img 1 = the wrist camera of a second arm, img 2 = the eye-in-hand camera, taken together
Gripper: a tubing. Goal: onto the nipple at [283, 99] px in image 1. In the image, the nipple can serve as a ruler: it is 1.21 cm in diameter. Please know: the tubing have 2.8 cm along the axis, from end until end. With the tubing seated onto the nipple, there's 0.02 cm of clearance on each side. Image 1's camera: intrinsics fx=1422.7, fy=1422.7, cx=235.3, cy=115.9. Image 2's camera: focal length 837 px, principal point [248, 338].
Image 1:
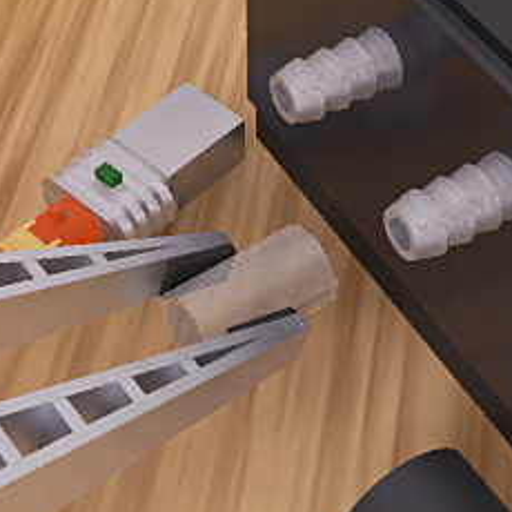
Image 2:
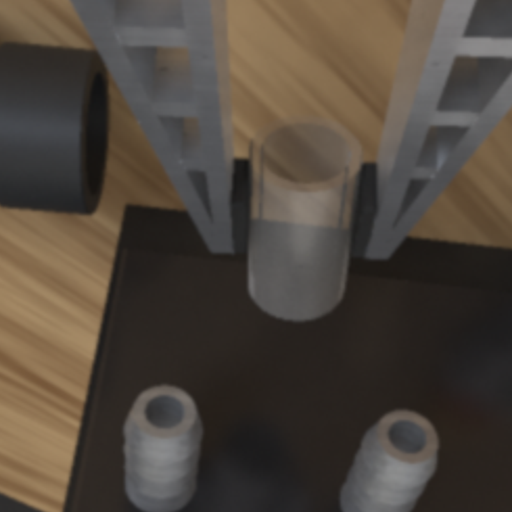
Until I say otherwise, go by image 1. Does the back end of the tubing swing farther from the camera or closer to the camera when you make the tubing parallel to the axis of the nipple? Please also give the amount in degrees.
farther, 5.1°

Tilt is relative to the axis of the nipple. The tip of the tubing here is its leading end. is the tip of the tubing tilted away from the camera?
yes
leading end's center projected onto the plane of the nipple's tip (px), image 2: [291, 302]
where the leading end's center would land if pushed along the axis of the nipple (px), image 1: [332, 252]
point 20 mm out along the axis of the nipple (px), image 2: [445, 359]
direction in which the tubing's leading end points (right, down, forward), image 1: [0.81, -0.40, 0.43]

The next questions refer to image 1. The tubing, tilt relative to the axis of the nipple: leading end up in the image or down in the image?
up

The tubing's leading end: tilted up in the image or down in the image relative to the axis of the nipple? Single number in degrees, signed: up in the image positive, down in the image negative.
4.0
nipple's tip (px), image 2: [407, 436]
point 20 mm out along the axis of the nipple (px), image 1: [186, 139]
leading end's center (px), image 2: [296, 283]
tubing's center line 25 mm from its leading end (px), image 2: [304, 169]

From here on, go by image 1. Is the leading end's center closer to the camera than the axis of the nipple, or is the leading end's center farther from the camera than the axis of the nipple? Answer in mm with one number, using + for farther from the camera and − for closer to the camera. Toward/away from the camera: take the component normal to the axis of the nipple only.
8

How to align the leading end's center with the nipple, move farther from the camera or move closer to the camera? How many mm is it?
closer, 8 mm
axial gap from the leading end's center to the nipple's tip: 5 mm
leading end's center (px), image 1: [310, 262]

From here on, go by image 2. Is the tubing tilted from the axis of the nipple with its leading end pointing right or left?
right

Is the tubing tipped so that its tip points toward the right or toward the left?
Its tip points toward the right.

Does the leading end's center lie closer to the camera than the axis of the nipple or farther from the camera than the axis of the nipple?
farther

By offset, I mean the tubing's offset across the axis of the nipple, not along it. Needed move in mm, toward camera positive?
18 mm

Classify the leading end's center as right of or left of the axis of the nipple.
left

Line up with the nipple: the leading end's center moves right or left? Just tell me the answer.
right
